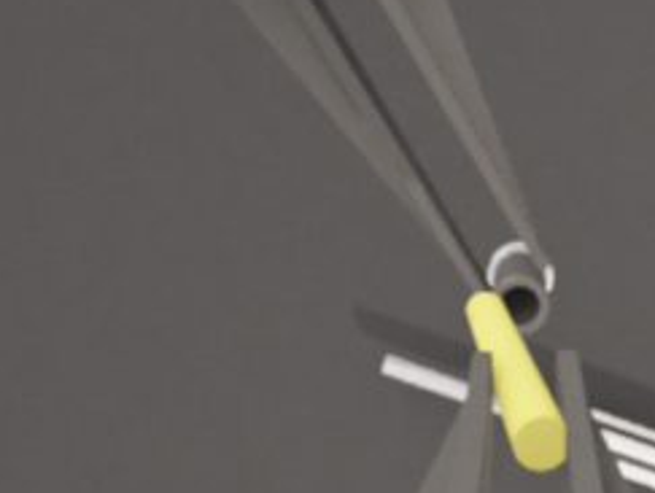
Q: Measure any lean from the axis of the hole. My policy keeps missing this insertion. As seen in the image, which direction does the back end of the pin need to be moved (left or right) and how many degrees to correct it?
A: Left, 8 degrees

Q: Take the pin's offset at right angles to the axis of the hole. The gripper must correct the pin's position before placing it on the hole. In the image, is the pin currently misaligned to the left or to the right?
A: To the left

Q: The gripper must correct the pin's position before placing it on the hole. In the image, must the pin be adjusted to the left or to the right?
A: To the right
